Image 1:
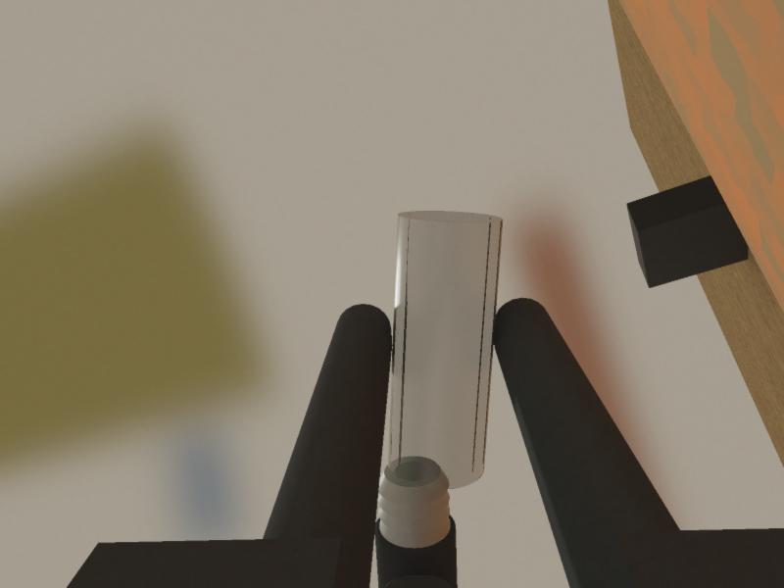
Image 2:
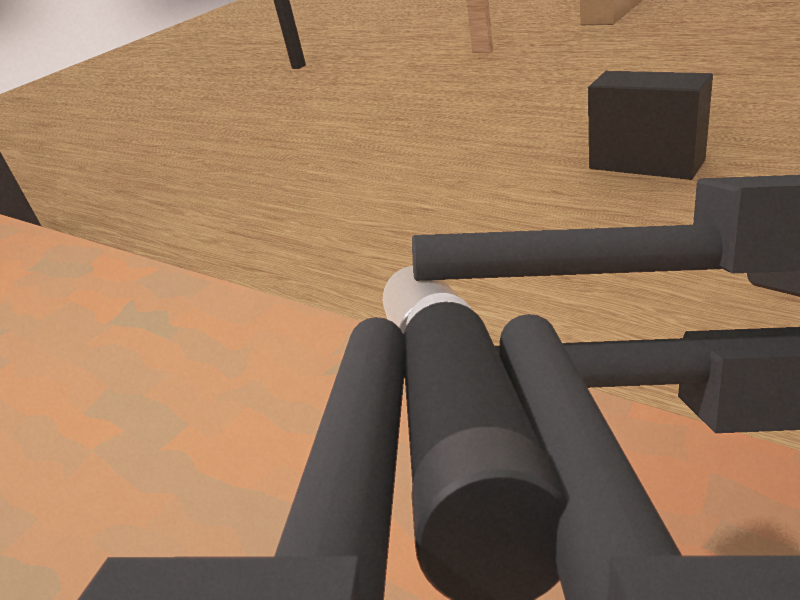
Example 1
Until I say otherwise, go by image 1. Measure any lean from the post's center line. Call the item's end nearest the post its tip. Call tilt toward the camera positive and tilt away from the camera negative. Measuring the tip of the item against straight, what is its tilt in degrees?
+4°
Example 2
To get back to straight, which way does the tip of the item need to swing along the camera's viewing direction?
Away from the camera
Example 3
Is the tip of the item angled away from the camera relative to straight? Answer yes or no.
no
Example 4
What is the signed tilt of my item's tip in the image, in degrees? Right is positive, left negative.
-5°
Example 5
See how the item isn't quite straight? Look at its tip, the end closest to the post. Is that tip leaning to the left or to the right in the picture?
Left
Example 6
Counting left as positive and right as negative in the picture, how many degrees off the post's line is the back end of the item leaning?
-5°
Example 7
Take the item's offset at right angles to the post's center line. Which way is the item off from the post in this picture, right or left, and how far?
Right, 5 mm
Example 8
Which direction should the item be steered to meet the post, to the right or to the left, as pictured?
It should be steered to the left.
